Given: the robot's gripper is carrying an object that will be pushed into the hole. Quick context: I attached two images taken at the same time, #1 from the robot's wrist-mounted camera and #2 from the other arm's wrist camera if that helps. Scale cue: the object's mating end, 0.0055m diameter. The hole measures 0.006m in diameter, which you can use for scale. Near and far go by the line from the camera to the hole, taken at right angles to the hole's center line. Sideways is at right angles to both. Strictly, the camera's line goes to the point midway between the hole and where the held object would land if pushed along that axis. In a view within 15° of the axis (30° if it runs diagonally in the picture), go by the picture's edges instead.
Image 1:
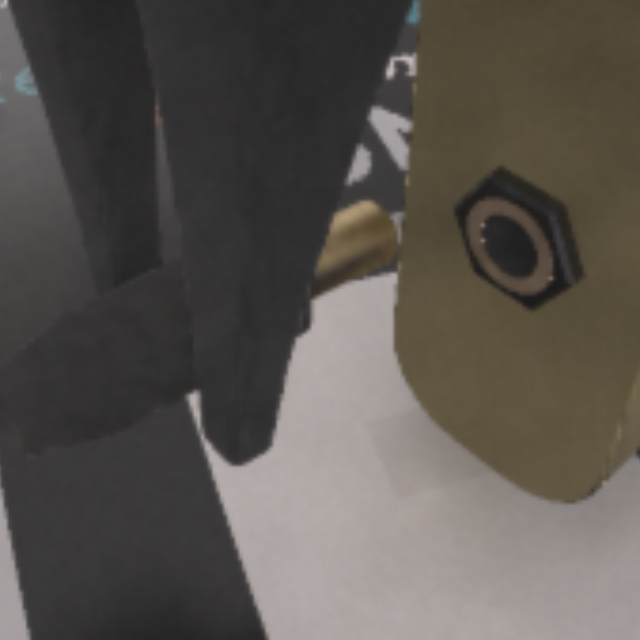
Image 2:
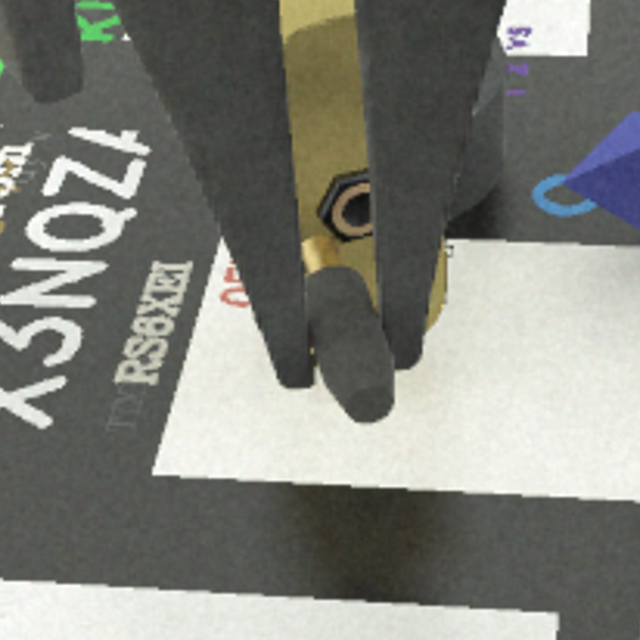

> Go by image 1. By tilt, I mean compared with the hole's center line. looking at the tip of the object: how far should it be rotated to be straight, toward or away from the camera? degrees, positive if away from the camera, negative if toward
+2°

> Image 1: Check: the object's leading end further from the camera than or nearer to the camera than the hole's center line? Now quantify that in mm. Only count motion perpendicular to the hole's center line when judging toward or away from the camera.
further, 4.9 mm

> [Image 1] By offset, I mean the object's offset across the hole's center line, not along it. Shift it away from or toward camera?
Toward

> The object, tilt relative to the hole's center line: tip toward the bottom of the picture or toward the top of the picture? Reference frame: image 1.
down

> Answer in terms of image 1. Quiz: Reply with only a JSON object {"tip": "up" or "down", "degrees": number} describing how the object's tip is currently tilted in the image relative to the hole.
{"tip": "down", "degrees": 7}
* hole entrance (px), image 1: (509, 246)
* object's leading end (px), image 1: (382, 227)
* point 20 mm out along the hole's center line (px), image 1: (340, 373)
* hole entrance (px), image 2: (361, 209)
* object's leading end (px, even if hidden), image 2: (317, 247)
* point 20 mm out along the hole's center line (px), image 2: (410, 291)
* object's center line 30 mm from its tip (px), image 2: (362, 381)
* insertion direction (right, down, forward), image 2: [-0.36, -0.67, 0.65]
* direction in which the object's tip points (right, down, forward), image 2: [-0.24, -0.68, 0.70]
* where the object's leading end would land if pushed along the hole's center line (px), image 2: (303, 224)
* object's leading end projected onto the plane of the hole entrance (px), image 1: (428, 196)

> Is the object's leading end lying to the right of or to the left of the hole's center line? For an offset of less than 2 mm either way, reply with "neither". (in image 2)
left
